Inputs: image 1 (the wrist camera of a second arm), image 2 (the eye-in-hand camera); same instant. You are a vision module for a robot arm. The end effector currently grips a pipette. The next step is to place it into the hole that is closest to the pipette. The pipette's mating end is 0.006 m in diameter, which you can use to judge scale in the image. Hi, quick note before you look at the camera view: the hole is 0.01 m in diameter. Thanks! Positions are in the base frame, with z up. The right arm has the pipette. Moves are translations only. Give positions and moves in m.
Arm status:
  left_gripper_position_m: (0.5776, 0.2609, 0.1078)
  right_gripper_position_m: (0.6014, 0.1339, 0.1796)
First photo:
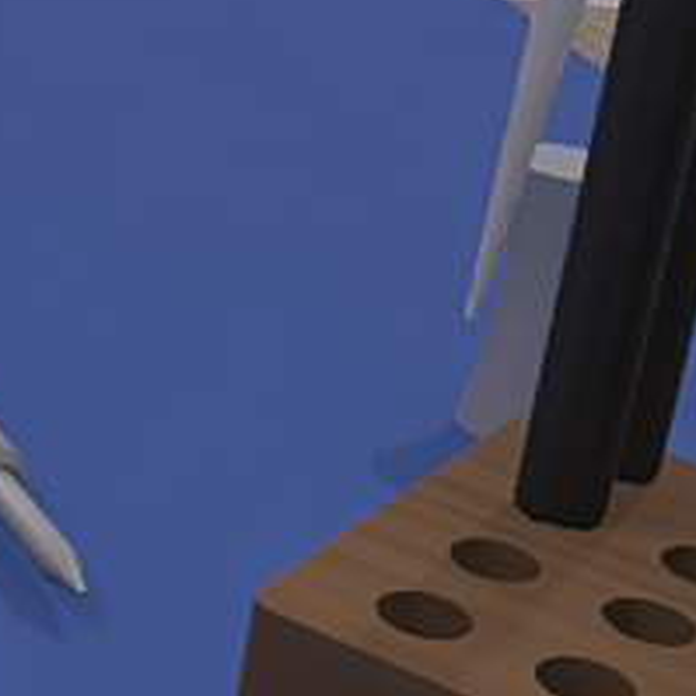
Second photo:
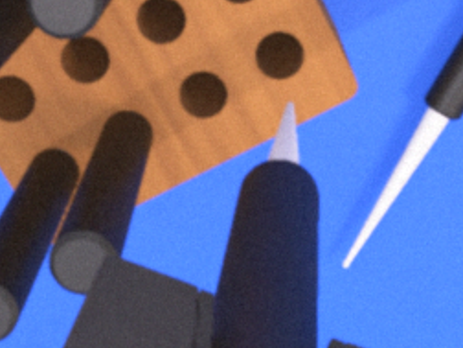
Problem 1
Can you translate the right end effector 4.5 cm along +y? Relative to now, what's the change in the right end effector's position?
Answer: (0.0000, 0.0450, 0.0000)
